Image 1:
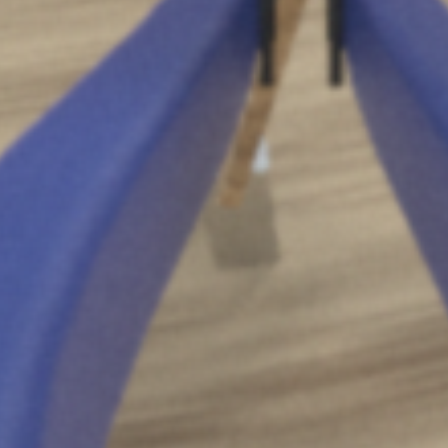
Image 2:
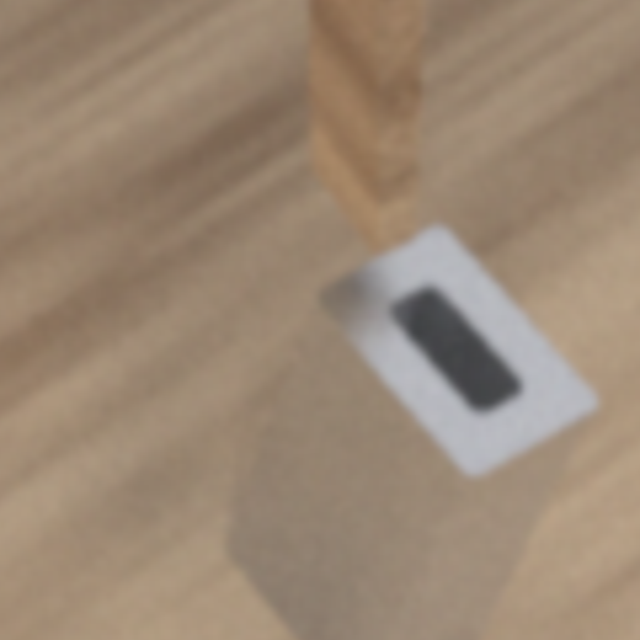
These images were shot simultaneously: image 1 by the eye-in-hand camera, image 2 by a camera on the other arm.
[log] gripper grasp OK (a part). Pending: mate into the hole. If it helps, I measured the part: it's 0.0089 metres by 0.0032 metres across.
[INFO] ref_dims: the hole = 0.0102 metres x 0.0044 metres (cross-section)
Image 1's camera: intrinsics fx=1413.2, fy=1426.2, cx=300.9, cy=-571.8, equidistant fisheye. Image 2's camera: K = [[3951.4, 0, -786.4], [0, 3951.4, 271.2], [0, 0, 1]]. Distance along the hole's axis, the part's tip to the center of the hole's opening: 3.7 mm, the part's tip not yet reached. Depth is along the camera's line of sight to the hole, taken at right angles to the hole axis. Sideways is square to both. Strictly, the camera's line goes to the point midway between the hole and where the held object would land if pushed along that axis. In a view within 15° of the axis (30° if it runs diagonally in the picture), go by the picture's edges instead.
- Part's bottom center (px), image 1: (230, 179)
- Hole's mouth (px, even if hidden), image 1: (225, 125)
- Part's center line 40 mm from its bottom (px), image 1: (267, 53)
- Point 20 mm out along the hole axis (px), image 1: (214, 58)
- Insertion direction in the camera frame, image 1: [0.04, 0.83, 0.55]
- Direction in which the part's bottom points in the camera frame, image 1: [-0.15, 0.79, 0.59]
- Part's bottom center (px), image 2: (363, 200)
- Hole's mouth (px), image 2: (455, 348)
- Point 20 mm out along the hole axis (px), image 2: (525, 186)
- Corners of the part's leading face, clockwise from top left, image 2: (308, 162), (349, 142), (419, 239), (377, 259)
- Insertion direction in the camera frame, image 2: [0.05, 0.53, 0.85]
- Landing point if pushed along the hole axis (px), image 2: (352, 229)
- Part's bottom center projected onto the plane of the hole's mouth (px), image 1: (232, 189)
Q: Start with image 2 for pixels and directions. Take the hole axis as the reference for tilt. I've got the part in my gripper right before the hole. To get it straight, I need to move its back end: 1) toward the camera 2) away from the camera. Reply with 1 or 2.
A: 2
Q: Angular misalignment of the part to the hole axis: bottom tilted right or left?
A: Right
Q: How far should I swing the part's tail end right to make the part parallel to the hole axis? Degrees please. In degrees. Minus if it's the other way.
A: 9
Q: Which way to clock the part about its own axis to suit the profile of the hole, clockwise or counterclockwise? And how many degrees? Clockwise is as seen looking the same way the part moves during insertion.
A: Counterclockwise, 8°
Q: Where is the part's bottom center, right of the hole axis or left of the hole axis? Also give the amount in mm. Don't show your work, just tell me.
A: Left, 9 mm
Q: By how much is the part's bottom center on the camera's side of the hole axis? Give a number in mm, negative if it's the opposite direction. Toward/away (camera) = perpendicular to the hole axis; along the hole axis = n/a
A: -6
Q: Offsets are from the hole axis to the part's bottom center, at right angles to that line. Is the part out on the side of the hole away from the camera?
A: Yes
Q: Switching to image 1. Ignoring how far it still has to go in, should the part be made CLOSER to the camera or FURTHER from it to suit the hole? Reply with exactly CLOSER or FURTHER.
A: FURTHER
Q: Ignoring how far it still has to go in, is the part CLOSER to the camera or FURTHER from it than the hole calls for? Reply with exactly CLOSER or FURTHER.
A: CLOSER
